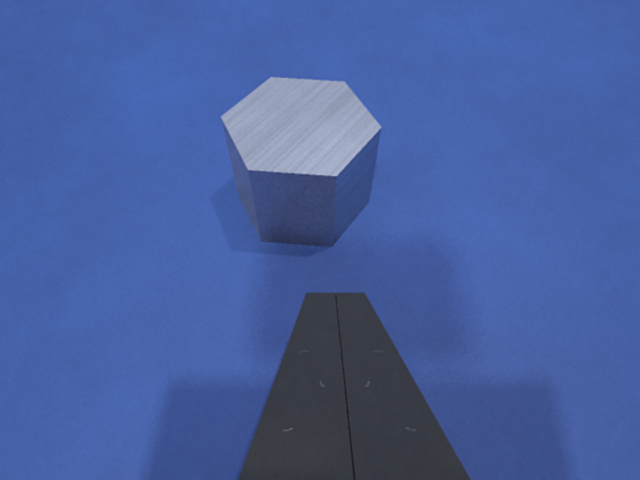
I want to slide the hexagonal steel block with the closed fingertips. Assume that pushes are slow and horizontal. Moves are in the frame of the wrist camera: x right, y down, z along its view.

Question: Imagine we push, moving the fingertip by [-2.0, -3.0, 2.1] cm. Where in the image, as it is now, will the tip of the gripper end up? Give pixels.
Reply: [263, 190]

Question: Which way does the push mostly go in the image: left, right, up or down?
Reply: up

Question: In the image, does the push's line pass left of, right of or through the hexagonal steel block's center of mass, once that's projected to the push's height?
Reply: Left of it

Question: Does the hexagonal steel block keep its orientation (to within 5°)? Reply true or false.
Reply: false
